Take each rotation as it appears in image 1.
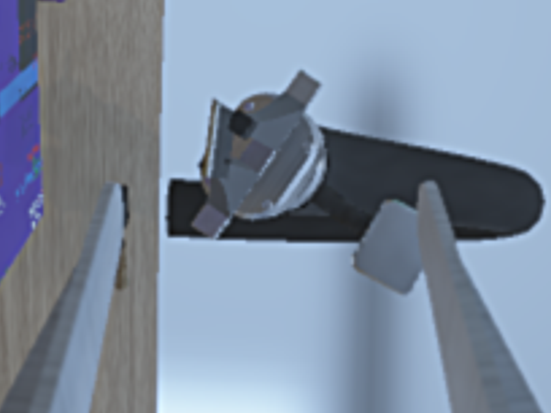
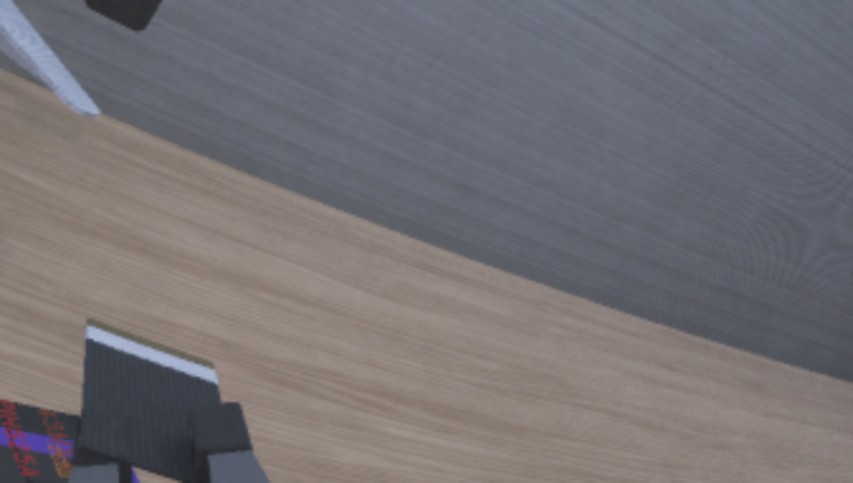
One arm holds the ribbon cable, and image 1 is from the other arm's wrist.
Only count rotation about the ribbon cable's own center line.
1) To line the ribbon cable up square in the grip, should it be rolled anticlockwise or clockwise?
Clockwise

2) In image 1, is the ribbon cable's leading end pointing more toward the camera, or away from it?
Toward

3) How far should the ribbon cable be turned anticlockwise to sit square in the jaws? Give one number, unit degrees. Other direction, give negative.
-28
